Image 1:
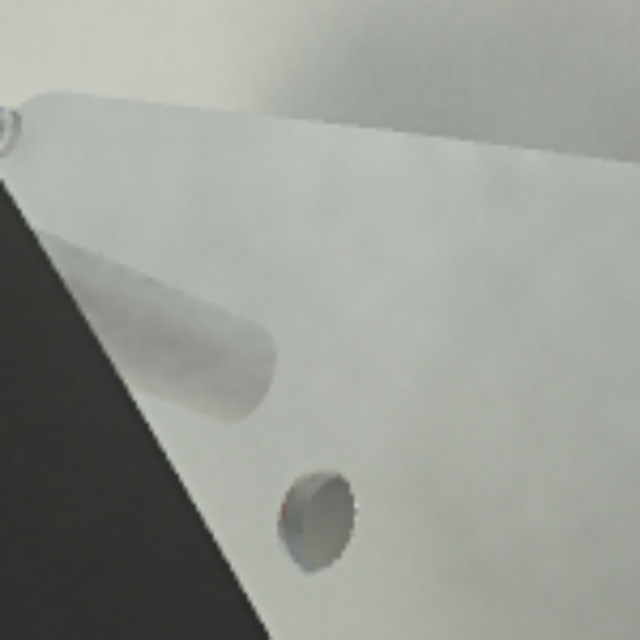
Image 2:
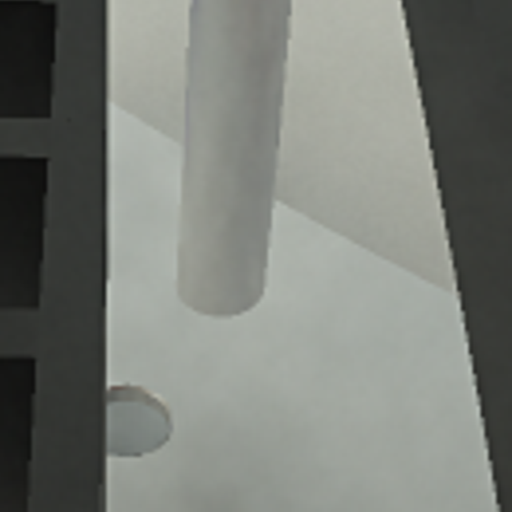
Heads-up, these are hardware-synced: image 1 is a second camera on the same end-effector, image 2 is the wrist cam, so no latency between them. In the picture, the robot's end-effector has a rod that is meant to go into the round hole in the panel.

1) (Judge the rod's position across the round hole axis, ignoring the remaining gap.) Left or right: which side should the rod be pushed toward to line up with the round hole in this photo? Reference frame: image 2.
left
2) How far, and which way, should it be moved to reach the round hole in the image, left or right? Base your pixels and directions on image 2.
8 mm left
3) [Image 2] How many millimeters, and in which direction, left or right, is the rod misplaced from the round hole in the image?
8 mm, right
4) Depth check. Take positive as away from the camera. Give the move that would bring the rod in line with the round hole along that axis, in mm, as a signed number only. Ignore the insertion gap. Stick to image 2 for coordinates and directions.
-6
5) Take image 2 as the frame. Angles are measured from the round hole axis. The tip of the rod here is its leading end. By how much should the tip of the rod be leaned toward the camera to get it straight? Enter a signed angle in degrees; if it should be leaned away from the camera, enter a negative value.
-5°
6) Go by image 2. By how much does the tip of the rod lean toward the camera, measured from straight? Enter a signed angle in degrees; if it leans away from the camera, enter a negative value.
5°
